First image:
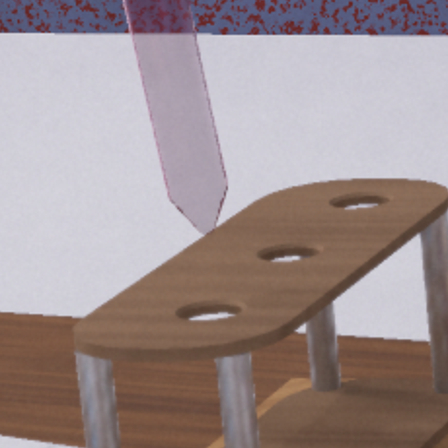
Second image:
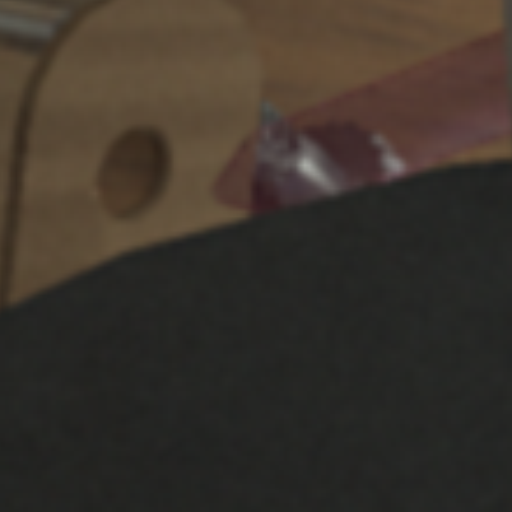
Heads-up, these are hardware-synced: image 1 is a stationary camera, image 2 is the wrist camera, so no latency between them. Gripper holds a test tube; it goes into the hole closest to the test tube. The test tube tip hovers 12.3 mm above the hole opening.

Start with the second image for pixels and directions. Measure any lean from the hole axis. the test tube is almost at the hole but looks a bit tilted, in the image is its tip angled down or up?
its tip is angled down.

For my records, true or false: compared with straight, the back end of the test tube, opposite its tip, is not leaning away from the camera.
True

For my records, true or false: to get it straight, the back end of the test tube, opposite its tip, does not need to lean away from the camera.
False

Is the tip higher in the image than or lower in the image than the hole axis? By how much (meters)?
0.0003 m higher
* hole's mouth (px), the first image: [210, 309]
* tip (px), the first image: [206, 229]
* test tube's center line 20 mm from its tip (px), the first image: [183, 125]
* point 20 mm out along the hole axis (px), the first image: [196, 177]
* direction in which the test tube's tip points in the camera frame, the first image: [0.11, 0.74, 0.67]
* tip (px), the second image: [220, 193]
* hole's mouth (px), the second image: [135, 174]
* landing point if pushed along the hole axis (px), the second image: [128, 169]
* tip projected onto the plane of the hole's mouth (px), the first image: [215, 311]
